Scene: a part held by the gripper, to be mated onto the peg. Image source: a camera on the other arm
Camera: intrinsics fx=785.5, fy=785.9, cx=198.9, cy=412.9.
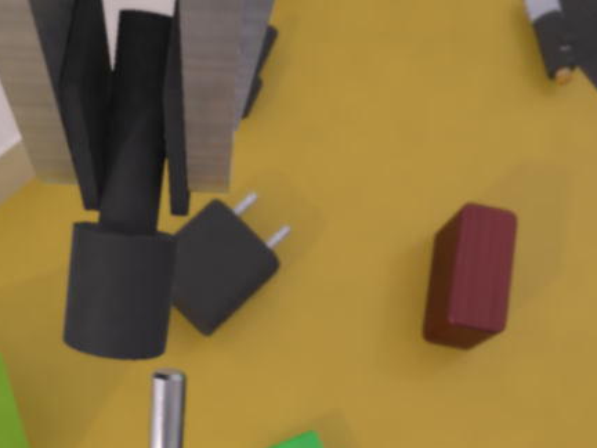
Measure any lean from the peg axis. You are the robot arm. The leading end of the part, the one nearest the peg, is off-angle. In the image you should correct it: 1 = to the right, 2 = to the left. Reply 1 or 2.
1

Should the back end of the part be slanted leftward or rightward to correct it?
It should be slanted leftward.

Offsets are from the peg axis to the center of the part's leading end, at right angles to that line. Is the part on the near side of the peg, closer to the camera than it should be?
Yes

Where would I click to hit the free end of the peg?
(169, 371)

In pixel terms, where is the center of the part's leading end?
(114, 346)

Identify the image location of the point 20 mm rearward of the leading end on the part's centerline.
(131, 192)

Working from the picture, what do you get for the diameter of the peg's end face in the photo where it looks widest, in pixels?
27

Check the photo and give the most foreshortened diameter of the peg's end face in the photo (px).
7

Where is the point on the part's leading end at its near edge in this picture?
(111, 359)

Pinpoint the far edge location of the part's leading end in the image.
(116, 334)

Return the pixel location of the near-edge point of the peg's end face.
(169, 374)

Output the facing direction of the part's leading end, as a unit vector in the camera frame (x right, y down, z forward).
[-0.14, 0.94, 0.32]

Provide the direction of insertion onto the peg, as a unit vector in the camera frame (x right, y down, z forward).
[-0.06, 0.96, 0.29]

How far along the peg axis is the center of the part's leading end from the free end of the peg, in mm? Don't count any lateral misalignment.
4 mm

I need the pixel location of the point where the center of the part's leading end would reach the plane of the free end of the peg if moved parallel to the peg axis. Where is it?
(113, 373)

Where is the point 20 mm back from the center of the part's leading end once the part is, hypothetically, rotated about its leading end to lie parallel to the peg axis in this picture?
(118, 190)
